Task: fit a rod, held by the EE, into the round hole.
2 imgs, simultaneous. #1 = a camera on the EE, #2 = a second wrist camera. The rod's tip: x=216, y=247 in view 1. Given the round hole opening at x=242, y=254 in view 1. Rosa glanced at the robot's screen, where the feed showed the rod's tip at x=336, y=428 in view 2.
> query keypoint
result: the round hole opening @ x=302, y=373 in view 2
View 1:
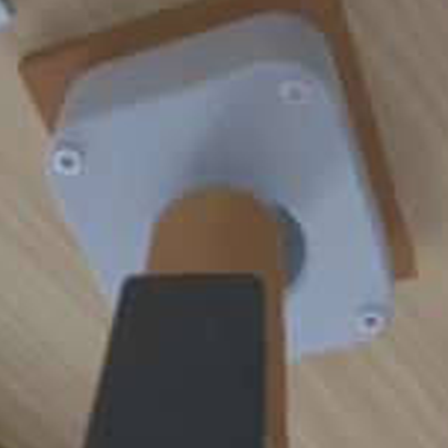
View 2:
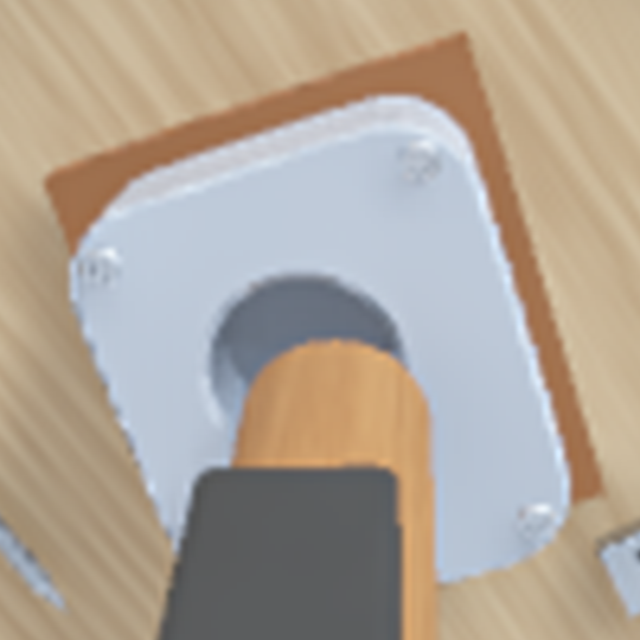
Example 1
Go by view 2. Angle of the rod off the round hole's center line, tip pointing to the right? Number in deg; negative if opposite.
-1.0

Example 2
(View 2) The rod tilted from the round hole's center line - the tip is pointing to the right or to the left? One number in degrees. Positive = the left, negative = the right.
1.0

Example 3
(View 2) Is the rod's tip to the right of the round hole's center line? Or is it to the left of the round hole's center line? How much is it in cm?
right, 0.5 cm

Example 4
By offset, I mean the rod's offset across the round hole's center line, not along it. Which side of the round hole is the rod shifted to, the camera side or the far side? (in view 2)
The far side, 4 mm.

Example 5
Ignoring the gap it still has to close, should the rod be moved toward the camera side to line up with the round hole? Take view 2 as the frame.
Yes

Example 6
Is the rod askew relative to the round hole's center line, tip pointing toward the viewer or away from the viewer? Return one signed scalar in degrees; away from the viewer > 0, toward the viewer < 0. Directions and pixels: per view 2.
-5.8
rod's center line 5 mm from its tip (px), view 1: x=215, y=261
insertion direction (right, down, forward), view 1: [0.01, -0.60, 0.80]
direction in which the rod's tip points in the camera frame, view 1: [0.01, -0.51, 0.86]
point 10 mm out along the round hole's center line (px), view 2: x=296, y=403
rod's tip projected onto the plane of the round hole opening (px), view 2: x=338, y=412
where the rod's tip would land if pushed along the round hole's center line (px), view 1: x=217, y=230
